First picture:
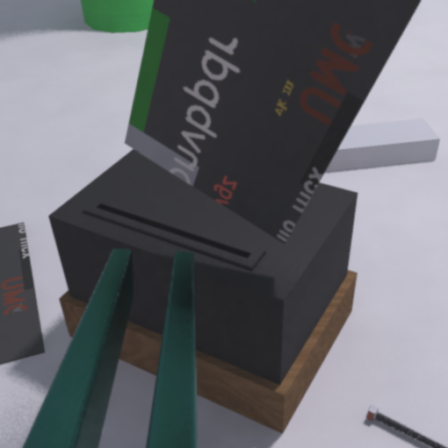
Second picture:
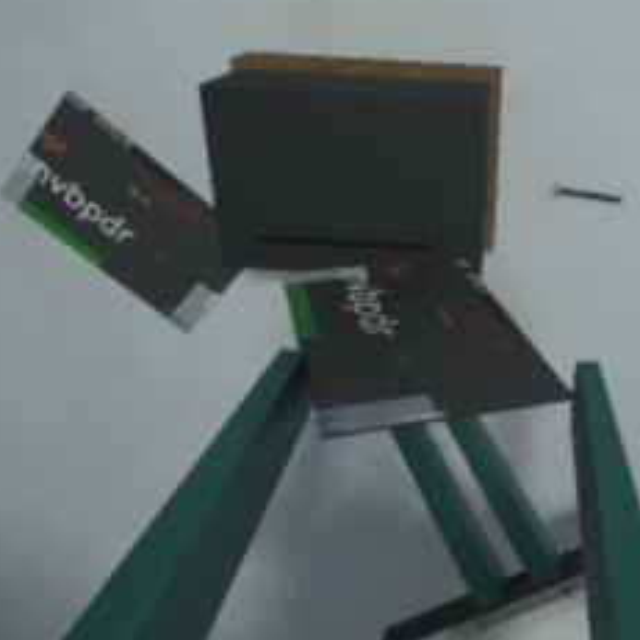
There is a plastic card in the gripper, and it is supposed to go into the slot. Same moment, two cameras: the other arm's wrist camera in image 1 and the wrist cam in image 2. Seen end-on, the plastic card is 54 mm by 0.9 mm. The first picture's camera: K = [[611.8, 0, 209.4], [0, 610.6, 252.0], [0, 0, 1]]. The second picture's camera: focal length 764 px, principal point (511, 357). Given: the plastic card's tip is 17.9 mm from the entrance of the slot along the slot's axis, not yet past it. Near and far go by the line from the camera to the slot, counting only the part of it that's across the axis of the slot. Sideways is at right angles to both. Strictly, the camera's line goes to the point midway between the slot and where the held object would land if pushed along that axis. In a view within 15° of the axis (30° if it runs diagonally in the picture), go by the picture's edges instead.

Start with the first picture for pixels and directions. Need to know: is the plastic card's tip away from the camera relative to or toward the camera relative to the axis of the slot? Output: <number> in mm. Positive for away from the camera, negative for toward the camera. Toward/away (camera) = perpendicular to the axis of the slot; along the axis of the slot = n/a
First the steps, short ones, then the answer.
The first picture: tip at (203, 192), slot at (169, 229)
The second picture: tip at (375, 266), slot at (343, 243)
Let g be the gap along the axis, d the offset away from the first picture's camera, and s the offset to the right in the first picture
s ≈ 10.9 mm
In the first picture it looks 9.3 mm out along the axis: 0.79 g + 0.61 d - 0.02 s = 9.3
In the second picture it looks 11.4 mm across the axis (right is positive): -0.92 d + 0.39 s = 11.4
Solving: g = 18.0 mm, d = -7.8 mm
=> -7.8
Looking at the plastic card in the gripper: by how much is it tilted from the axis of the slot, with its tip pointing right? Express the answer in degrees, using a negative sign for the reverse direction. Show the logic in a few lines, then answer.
Tip at (203, 192)
50 mm back along its center line: (259, 35)
If it were straight, that would be at (191, 10)
The difference has a component of 63.8 px right
At about 4.47 px/mm, that's 63.8 / 4.47 = 14.3 mm
Its tail end leans asin(14.3 / 50) = 17° that way, so its tip points left
=> -17
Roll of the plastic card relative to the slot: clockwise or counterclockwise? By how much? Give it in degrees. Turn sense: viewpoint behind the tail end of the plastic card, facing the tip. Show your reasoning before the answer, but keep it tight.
Across its tip, its midline runs from (129, 145) to (280, 240)
Matched to the slot, that would run from (129, 145) to (280, 241)
So it's rolled about 1° counterclockwise
=> Counterclockwise, 1°
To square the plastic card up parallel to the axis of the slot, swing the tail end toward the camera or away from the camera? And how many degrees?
Away, 12°
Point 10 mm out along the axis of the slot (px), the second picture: (336, 254)
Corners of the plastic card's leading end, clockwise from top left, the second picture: (286, 272), (458, 257), (458, 260), (286, 275)
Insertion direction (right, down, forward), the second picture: [0.02, -0.47, 0.88]
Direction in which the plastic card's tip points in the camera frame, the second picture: [-0.33, -0.46, 0.82]
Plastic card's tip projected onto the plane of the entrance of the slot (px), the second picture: (385, 246)
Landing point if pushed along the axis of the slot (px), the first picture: (206, 241)
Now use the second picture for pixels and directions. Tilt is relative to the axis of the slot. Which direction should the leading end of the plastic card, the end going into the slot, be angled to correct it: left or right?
right
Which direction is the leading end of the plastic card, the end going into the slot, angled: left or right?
left
